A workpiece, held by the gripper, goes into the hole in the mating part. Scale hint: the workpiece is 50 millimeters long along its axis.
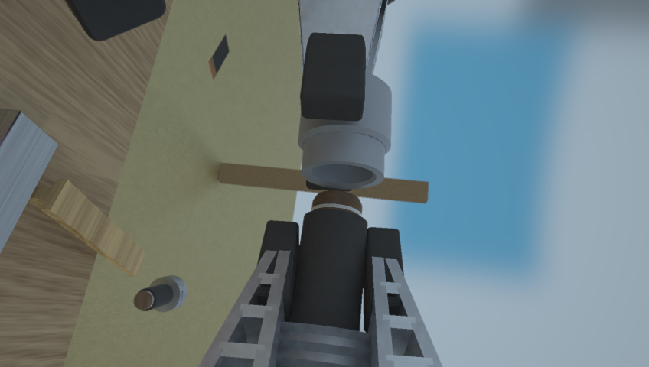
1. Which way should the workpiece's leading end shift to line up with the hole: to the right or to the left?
Right
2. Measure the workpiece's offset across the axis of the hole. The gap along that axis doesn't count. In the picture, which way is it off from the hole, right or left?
left
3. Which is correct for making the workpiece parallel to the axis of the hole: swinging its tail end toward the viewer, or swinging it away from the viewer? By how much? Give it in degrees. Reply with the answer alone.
7° away
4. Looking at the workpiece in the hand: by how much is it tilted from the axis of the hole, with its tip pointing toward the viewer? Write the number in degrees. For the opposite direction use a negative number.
-7
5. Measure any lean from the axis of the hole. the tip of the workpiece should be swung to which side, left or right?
left
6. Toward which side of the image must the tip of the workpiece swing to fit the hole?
Left
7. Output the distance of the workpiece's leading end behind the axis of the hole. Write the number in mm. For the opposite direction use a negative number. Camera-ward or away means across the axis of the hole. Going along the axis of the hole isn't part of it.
11
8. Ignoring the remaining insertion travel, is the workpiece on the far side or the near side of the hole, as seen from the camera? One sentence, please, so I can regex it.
It is on the far side.
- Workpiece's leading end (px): (337, 199)
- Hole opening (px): (342, 176)
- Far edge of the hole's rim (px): (341, 186)
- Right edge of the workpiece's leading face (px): (360, 201)
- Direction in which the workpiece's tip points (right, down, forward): [0.12, -0.90, 0.41]
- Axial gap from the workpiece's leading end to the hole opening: 3 mm
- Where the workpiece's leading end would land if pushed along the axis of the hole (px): (338, 189)
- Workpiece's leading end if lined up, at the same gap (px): (341, 187)
